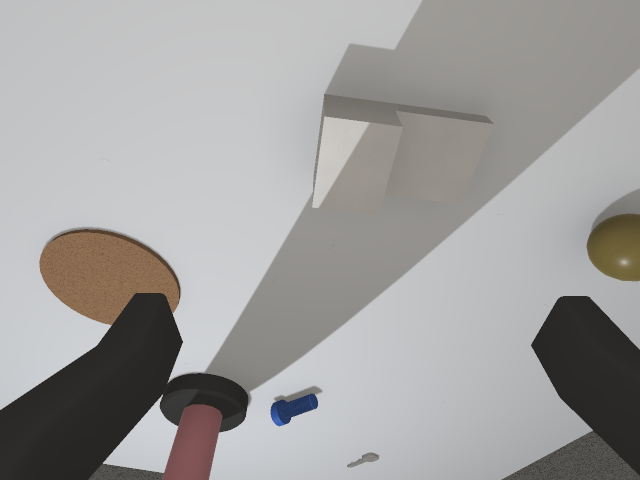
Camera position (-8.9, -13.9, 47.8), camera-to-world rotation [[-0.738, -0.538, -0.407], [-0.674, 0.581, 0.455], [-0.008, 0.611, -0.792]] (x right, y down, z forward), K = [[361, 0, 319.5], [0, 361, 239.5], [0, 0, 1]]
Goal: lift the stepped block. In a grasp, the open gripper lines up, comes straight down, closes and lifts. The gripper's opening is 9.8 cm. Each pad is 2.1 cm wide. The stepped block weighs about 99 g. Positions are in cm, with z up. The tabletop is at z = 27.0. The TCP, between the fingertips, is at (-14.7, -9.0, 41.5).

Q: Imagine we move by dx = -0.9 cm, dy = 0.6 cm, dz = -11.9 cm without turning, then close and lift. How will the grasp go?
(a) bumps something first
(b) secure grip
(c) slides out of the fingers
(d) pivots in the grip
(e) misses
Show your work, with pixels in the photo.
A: Open fingertips: (255, 161) and (435, 162)
Their height above the table: 2.7 cm
Way in: clear.
The fingers overlap it by 1.0 cm from their tips.
Width at the pads: 4.0 cm
Once gripped, the pads press on it about 5° from head-on.
Weight: about 99 g
Center of mass: (379, 155), 1.6 cm horizontally from the middle of where it's gripped
The pads can hold that.
Answer: b

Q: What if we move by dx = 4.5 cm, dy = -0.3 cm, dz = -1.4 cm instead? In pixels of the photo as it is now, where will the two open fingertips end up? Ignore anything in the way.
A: (33, 188) and (435, 190)

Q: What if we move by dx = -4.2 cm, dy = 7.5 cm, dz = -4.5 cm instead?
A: (205, 358) and (399, 360)

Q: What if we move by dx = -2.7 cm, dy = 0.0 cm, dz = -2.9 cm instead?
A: (269, 290) and (541, 292)

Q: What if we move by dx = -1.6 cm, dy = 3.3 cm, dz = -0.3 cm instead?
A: (172, 381) and (468, 384)

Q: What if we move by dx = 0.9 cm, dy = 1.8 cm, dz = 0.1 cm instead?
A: (113, 339) and (466, 342)

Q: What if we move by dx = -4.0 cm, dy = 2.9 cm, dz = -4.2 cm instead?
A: (254, 317) and (478, 319)

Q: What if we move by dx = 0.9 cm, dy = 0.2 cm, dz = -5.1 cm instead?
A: (195, 204) and (459, 205)
